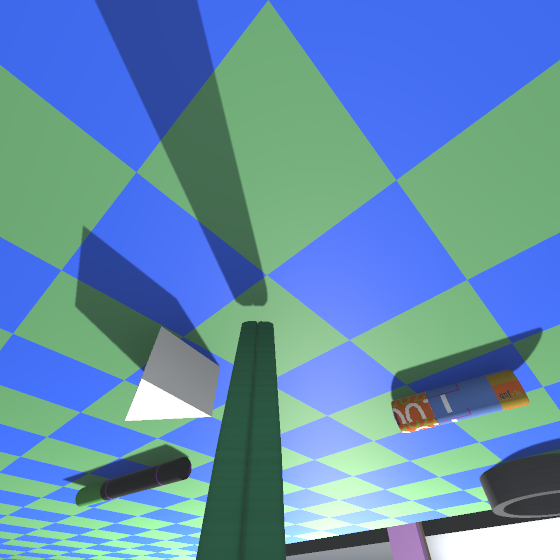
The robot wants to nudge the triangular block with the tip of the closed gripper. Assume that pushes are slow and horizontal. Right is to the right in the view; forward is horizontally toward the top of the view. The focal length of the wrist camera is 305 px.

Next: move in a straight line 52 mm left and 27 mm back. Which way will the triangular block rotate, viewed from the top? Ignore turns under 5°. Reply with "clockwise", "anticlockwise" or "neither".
anticlockwise

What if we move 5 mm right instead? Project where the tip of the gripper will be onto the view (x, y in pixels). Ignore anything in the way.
[269, 326]
